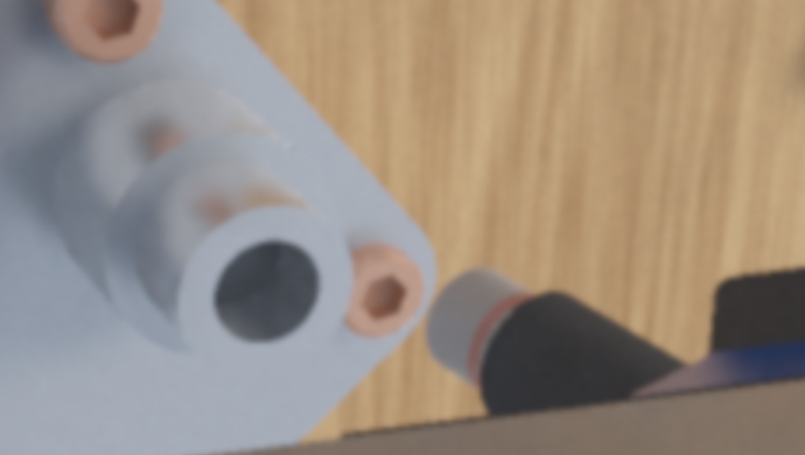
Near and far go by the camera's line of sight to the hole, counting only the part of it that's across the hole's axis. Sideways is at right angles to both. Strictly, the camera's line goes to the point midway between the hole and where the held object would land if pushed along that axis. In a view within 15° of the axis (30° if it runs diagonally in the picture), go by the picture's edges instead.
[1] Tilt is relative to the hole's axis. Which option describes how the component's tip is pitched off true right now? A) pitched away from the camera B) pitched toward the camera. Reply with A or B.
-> B
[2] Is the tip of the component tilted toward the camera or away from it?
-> toward
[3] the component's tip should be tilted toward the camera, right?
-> no
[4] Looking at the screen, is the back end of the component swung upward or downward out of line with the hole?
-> upward
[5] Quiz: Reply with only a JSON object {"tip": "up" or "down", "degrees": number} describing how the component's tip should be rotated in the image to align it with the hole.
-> {"tip": "up", "degrees": 8}
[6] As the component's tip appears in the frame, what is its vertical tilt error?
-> Tip tilted down
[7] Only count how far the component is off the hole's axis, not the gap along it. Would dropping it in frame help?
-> Yes
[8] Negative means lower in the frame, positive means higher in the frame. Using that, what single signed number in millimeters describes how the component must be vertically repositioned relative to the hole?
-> -7.2 mm
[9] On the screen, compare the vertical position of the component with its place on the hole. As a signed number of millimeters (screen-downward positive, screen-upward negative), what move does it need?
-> +7.2 mm
